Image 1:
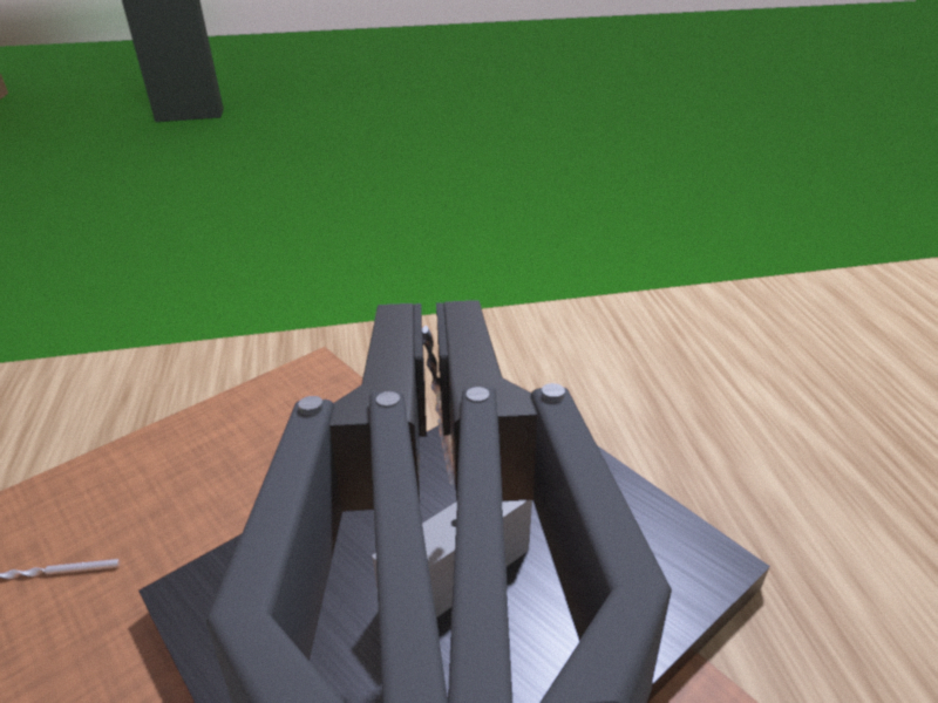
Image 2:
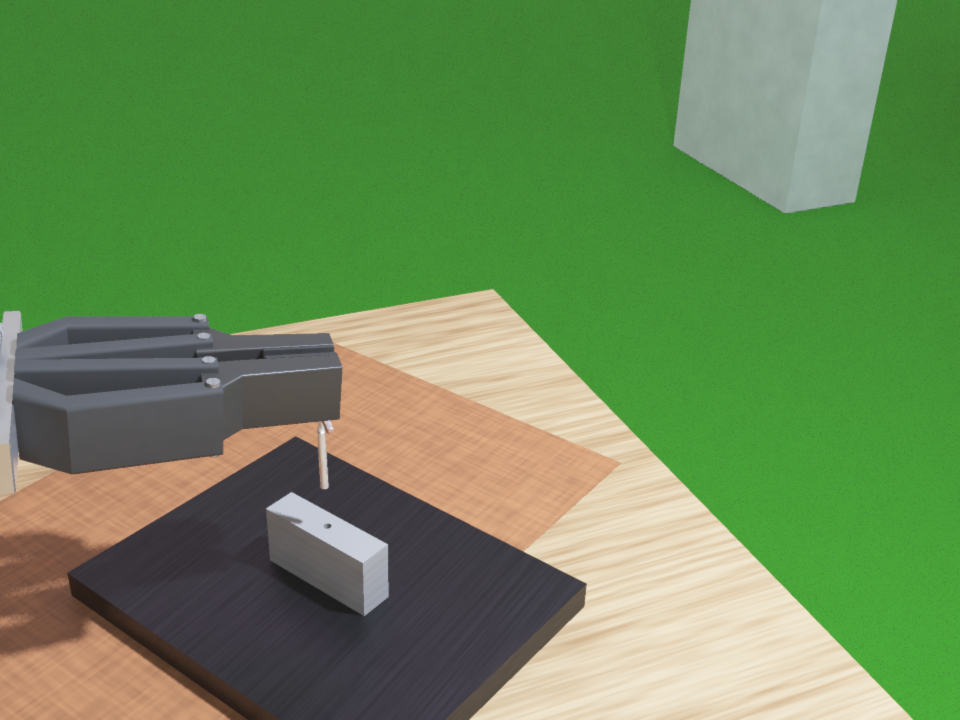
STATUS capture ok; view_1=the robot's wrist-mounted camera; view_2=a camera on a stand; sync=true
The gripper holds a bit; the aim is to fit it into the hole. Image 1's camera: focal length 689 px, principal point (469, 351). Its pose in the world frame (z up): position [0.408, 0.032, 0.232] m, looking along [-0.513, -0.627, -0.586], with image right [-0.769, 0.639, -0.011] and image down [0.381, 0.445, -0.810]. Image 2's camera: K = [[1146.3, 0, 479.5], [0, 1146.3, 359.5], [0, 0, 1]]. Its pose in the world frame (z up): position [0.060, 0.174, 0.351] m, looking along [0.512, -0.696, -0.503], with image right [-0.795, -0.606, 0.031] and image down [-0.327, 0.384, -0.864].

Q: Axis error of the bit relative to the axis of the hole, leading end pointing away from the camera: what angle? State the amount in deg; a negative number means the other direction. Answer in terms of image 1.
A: 0

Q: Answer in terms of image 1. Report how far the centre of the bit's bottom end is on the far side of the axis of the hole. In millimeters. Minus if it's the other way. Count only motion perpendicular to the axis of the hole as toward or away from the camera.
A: 0

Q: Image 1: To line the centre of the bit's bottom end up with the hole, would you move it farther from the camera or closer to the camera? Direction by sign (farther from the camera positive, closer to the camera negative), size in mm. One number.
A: 0

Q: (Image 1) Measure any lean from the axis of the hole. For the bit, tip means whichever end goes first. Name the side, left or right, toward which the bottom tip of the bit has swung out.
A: right

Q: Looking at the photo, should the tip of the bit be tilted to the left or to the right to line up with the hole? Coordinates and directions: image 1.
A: To the left.
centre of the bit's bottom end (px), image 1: (454, 481)
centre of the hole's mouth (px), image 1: (455, 523)
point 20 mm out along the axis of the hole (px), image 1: (454, 478)
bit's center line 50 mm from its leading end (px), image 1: (428, 347)
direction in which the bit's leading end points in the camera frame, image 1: [0.12, 0.80, 0.59]
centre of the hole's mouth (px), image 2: (327, 526)
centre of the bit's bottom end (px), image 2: (324, 487)
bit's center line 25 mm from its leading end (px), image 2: (320, 431)
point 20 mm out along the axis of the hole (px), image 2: (325, 485)
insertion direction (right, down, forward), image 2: [-0.03, 0.86, 0.50]
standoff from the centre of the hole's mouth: 19 mm
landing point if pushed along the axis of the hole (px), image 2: (326, 526)
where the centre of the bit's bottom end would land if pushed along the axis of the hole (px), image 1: (456, 524)
